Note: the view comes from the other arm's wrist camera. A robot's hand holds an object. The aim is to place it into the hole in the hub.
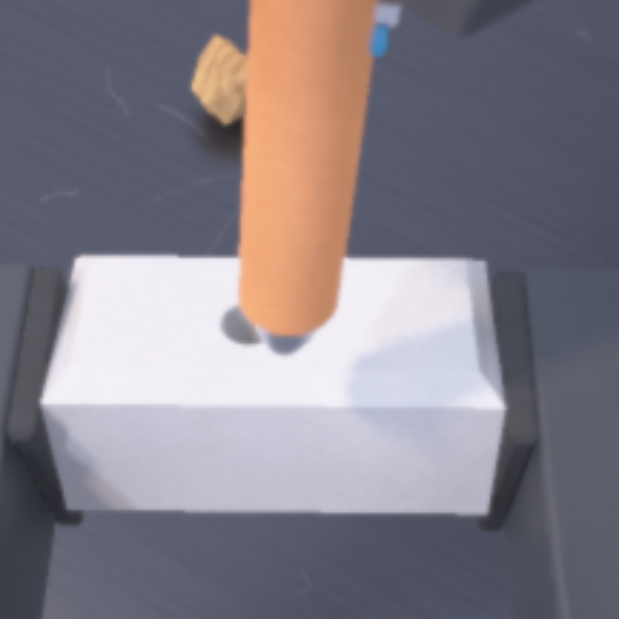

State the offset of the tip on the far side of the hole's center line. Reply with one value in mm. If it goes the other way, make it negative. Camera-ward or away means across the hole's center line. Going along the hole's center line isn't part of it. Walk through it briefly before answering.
Tip at (284, 343), hole at (250, 322)
Gap along the axis ≈ 8.7 mm
Pushed straight in, it lands at (286, 424)
Its miss has a component of 103.8 px nearer to the camera
Scale that way ≈ 9.87 px/mm
Offset = 103.8 / 9.87 = 10.5 mm
Answer: -10.5
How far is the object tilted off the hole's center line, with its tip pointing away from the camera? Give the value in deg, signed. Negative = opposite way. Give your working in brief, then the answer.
Tip at (284, 343)
20 mm back along its center line: (304, 118)
If it were straight, that would be at (277, 103)
The difference has a component of 14.5 px nearer to the camera
At about 10.5 px/mm, that's 14.5 / 10.5 = 1.4 mm
Its rear end leans asin(1.4 / 20) = 4° that way, so its tip points further from the camera
Answer: 4
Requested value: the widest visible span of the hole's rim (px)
58
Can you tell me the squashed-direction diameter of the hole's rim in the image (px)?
42
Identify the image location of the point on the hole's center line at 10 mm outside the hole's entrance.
(244, 228)
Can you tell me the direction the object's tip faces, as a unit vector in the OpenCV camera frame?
[-0.08, 0.70, 0.71]
